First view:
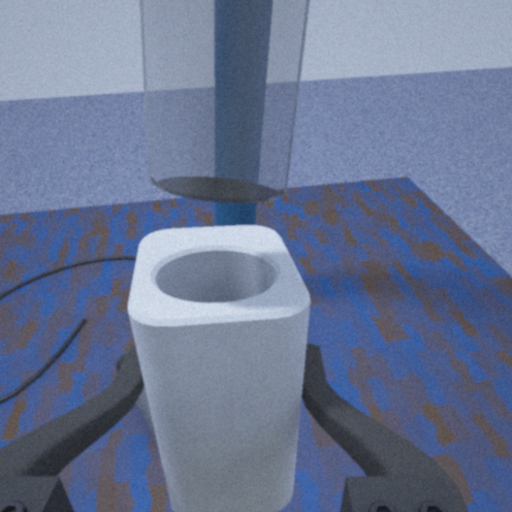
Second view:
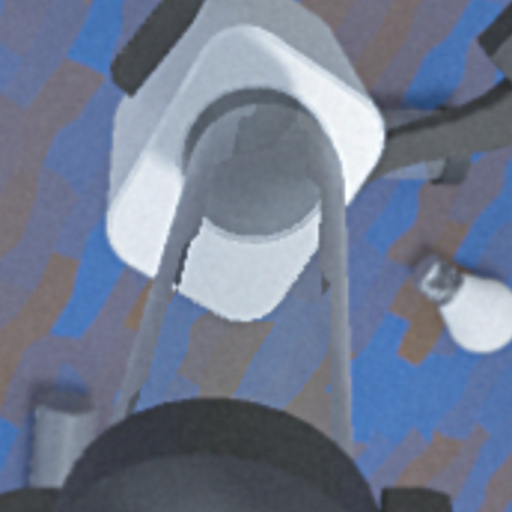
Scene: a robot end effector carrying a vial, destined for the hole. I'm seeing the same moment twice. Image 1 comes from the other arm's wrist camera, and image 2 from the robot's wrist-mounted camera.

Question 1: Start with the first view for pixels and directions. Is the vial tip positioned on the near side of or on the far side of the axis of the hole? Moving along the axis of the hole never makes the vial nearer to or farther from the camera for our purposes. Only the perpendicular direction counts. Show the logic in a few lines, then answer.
The first view: tip at (218, 188), hole at (216, 270)
The second view: tip at (266, 182), hole at (256, 166)
Let g be the gap along the axis, d the offset away from the first view's camera, and s the offset to the right in the first view
s ≈ 1.5 mm
In the first view it looks 15.3 mm out along the axis: 0.9 g + 0.43 d = 15.3
In the second view it looks 0.9 mm across the axis (right is positive): -0.76 d - 0.65 s = 0.9
Solving: g = 18.2 mm, d = -2.5 mm
Answer: Near side
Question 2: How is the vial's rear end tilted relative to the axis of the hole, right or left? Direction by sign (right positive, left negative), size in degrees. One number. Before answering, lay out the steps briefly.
Tip at (218, 188)
20 mm back along its center line: (223, 58)
If it were straight, that would be at (211, 58)
The difference has a component of 12.0 px right
At about 6.16 px/mm, that's 12.0 / 6.16 = 1.9 mm
Its rear end leans asin(1.9 / 20) = 5° that way, so its tip points left
Answer: 5
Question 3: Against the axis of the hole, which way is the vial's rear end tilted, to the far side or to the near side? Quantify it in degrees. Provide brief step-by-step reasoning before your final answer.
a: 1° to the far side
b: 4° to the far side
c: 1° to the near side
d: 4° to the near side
If it were straight, the vial would be seen about 75° from end-on
It's seen about 79° from end-on
Its rear end leans 79 - 75 = 4° to the far side, so its tip points to the near side
Answer: b
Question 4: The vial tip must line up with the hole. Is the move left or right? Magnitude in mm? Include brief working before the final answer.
Tip at (218, 188), hole at (216, 270)
Gap along the axis ≈ 18.1 mm
Pushed straight in, it lands at (223, 275)
Its miss has a component of 7.0 px right
Scale that way ≈ 4.56 px/mm
Offset = 7.0 / 4.56 = 1.5 mm
Answer: 1.5 mm left
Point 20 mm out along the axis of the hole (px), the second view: (265, 203)
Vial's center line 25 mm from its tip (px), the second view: (258, 238)
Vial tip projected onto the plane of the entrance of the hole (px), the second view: (257, 150)
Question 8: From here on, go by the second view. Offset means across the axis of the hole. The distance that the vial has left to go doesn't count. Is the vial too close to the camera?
Yes.
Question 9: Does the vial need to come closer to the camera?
No.
